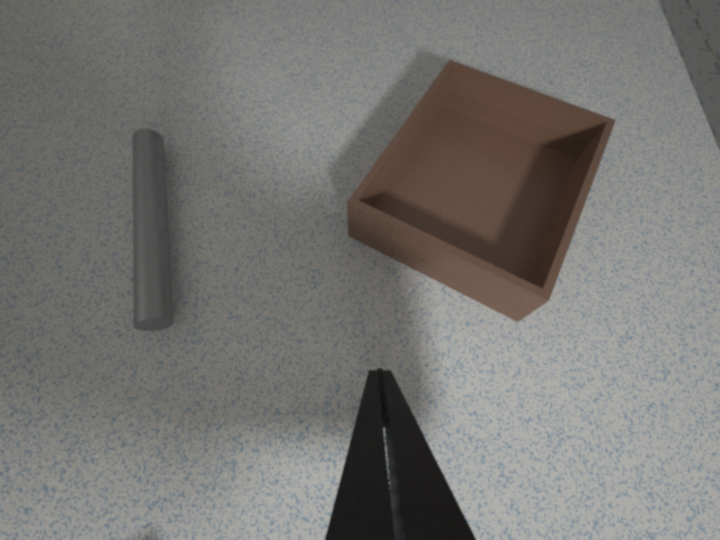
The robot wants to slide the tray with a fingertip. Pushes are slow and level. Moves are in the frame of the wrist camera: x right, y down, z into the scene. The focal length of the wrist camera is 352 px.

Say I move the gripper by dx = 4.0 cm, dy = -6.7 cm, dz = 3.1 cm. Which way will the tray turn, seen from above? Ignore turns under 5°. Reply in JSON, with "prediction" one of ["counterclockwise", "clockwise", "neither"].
{"prediction": "neither"}
